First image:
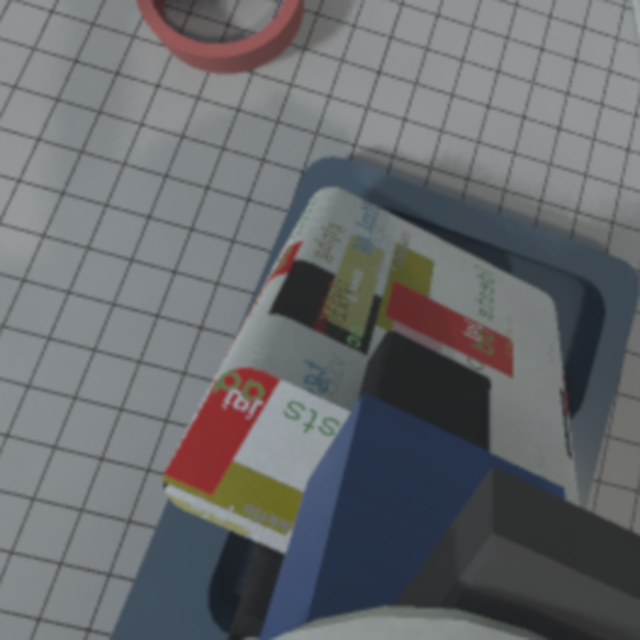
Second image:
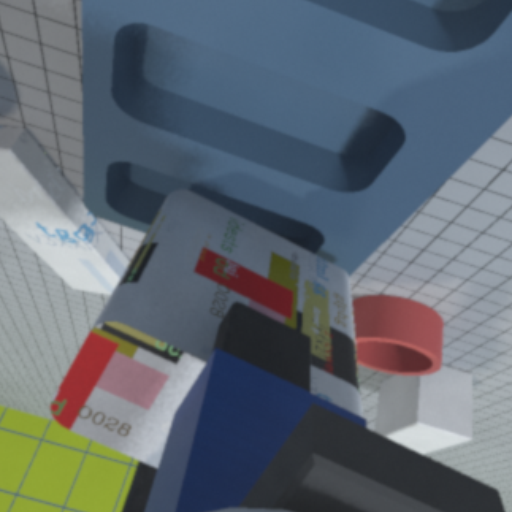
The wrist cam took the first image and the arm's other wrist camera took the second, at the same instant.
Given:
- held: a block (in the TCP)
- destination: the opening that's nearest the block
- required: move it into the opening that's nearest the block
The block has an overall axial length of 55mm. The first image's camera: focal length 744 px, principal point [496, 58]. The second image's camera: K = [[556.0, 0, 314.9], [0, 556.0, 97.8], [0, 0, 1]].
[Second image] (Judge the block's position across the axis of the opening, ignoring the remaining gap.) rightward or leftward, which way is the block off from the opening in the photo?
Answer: rightward

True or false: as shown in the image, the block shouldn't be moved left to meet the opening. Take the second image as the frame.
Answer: False

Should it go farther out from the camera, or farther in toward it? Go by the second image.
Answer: Farther in toward the camera, 2.1 mm.

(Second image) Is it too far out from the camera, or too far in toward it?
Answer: Too far out from the camera, 2.1 mm.

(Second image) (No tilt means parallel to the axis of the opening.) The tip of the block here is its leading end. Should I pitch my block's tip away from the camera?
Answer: No.

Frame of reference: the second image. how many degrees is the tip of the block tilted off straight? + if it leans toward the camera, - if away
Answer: -34°

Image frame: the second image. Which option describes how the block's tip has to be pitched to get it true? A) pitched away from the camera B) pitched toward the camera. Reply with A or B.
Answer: B

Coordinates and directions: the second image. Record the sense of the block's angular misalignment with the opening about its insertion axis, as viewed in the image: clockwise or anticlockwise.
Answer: clockwise

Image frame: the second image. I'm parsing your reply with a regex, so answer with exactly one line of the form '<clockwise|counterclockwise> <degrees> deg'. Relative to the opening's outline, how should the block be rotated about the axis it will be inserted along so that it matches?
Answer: counterclockwise 8 deg

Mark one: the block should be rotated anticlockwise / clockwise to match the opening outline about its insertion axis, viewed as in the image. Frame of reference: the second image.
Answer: anticlockwise
